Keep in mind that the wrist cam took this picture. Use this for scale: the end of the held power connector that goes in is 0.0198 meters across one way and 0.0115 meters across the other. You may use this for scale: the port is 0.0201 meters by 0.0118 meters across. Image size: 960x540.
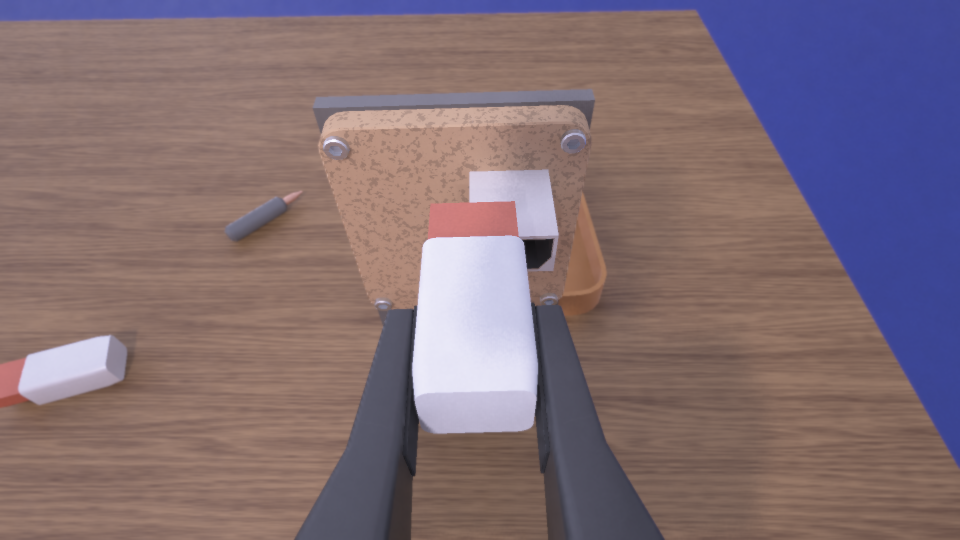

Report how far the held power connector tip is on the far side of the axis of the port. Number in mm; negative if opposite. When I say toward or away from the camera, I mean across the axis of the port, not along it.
-14.4
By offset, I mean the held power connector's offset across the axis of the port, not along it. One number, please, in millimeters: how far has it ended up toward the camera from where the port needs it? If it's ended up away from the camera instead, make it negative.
+14.4 mm
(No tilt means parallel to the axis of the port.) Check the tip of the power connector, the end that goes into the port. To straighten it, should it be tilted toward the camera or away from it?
Toward the camera
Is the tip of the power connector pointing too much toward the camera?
No
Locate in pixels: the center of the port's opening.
[513, 255]
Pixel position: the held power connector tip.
[473, 220]
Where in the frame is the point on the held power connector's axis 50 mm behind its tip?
[476, 410]
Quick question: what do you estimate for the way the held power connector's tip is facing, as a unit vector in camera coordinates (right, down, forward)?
[-0.02, -0.73, 0.68]
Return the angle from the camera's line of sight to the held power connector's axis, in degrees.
41°
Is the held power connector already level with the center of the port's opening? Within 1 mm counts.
Yes
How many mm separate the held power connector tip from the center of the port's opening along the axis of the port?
0.6 mm
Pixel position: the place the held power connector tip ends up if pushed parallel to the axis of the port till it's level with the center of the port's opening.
[473, 218]
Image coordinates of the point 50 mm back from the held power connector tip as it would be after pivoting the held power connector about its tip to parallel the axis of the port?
[476, 419]
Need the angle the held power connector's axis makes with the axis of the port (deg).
4°
